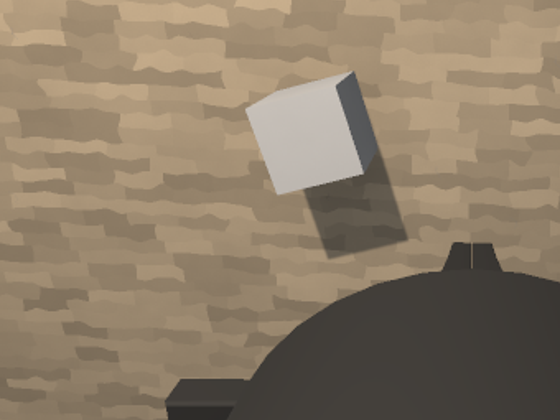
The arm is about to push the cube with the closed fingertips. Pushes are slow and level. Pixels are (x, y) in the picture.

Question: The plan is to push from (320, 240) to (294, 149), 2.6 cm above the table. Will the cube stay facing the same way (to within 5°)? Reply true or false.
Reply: false
